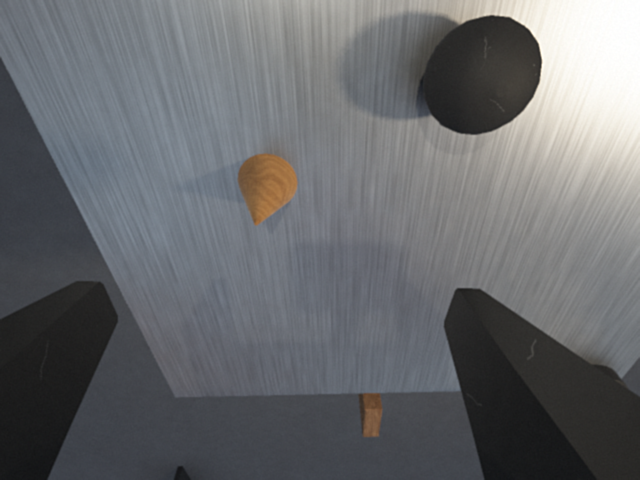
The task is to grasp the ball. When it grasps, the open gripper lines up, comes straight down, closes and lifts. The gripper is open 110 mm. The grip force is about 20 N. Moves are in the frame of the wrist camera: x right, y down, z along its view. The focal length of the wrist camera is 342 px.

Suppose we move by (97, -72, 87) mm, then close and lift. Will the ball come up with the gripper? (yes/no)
no

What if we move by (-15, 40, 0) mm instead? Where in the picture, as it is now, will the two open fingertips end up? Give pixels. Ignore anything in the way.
(64, 425) and (403, 428)

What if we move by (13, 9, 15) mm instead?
(171, 316) and (468, 321)

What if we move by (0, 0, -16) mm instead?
(74, 310) and (471, 317)

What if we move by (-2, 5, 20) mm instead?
(137, 304) and (424, 309)
